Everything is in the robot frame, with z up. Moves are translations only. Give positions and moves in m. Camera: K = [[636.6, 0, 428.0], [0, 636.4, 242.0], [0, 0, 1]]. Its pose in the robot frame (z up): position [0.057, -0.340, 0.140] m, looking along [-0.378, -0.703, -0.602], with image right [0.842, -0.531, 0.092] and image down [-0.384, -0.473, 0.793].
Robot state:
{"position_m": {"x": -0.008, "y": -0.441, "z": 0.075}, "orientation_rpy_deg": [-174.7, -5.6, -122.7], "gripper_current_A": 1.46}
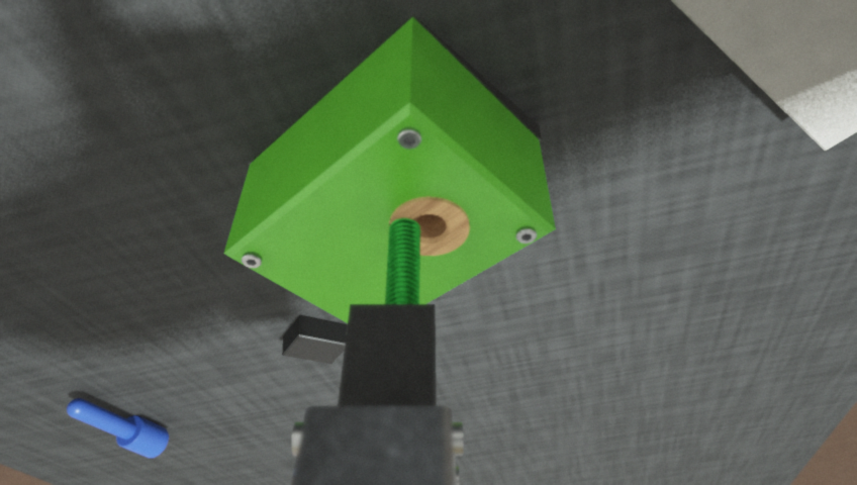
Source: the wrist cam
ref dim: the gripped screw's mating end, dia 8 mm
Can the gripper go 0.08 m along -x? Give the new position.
{"x": -0.088, "y": -0.441, "z": 0.075}

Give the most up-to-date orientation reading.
[-174.7, -5.6, -122.7]

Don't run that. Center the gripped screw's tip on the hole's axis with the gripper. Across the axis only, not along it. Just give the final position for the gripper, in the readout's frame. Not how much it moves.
{"x": -0.003, "y": -0.445, "z": 0.076}
